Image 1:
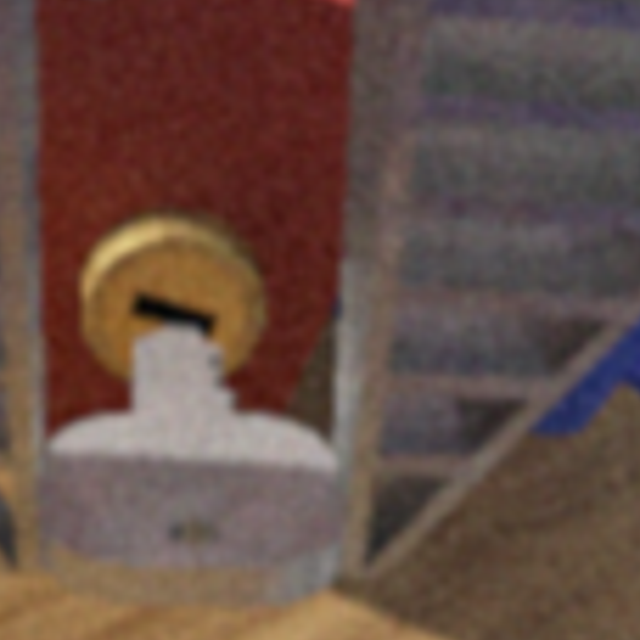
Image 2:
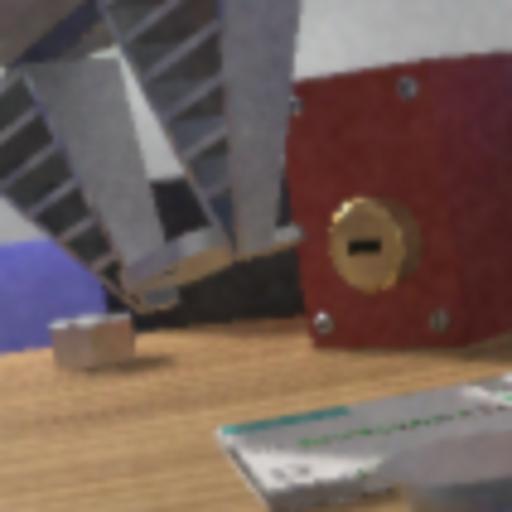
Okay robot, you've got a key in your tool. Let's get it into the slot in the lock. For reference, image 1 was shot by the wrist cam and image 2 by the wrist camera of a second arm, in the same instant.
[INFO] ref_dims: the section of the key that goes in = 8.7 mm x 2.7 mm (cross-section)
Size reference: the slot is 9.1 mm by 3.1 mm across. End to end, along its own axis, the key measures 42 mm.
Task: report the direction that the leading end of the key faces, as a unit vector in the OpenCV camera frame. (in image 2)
[0.58, -0.04, 0.81]
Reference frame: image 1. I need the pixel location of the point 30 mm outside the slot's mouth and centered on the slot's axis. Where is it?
[181, 456]
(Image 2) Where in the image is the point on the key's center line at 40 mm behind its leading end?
[153, 265]
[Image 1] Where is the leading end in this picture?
[181, 340]
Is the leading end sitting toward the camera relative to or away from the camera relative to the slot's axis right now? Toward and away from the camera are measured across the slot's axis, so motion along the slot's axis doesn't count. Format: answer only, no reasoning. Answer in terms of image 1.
toward
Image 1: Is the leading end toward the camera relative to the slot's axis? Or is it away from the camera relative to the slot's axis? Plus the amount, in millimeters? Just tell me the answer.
toward, 5.4 mm
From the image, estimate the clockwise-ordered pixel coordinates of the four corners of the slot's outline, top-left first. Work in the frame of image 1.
[137, 289], [219, 315], [209, 339], [127, 314]
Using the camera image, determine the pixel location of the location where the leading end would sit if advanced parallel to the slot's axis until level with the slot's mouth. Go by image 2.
[355, 221]
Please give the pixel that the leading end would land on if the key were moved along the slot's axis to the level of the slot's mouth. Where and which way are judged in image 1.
[177, 267]
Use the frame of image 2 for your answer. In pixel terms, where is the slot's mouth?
[364, 246]
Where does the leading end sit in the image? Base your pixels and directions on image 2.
[300, 234]
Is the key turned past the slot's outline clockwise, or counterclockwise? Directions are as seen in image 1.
counterclockwise
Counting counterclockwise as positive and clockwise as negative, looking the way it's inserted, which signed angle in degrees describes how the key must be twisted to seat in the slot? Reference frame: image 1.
-19.3°
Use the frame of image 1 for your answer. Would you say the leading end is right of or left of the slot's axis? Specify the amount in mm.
right, 0.6 mm
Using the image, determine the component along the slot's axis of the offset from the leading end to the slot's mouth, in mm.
17.1 mm
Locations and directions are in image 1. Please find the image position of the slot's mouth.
[173, 314]
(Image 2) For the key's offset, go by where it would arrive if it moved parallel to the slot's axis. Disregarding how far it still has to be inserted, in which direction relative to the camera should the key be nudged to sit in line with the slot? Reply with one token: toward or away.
toward
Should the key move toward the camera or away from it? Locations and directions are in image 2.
toward
